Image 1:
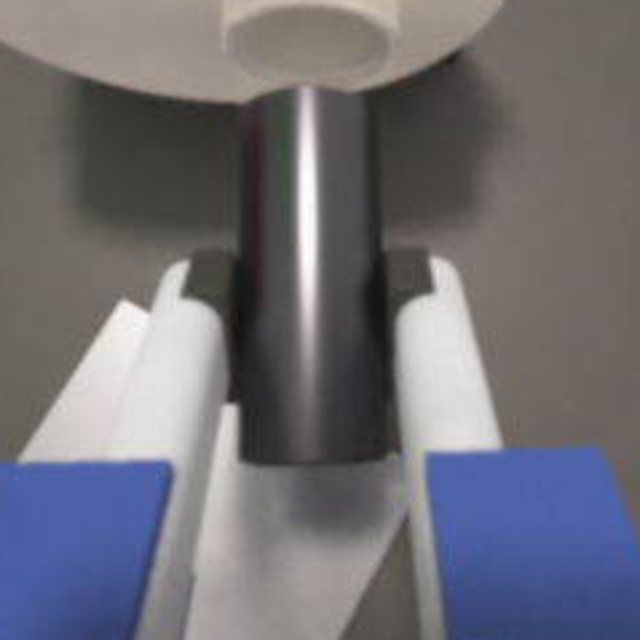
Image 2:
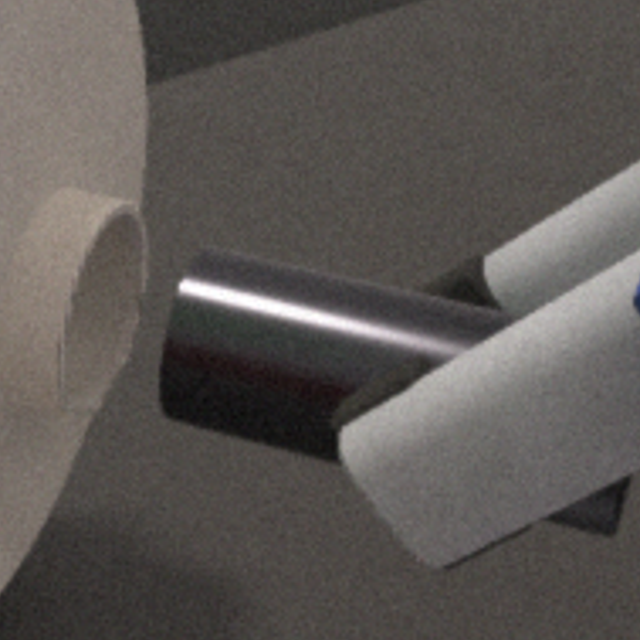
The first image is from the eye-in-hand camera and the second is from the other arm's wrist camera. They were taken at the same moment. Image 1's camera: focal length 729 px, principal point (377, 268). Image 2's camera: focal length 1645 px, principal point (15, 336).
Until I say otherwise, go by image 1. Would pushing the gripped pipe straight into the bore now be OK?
Yes. It's lined up and straight, so guide it straight in.
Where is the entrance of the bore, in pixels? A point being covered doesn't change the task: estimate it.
(311, 48)
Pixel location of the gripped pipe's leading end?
(310, 116)
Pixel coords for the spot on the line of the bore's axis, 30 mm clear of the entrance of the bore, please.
(312, 193)
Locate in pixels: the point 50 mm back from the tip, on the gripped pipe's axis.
(312, 373)
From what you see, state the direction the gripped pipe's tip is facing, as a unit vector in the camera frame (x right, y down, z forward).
[-0.02, -0.98, 0.19]
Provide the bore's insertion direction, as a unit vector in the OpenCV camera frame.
[-0.02, -0.98, 0.19]
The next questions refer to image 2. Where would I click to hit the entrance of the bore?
(106, 311)
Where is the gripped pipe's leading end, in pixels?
(192, 333)
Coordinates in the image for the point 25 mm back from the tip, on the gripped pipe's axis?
(352, 373)
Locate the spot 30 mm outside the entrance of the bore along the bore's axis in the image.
(291, 357)
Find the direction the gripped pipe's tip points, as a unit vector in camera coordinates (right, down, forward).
[-0.90, -0.23, 0.37]
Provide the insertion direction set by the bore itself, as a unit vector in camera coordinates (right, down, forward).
[-0.90, -0.23, 0.37]
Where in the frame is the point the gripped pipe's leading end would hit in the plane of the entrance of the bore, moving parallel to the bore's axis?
(105, 312)
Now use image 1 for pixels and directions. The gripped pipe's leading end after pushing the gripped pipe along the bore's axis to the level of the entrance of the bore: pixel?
(310, 48)
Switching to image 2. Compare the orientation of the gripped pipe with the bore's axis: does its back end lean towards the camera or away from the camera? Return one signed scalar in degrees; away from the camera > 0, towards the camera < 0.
0
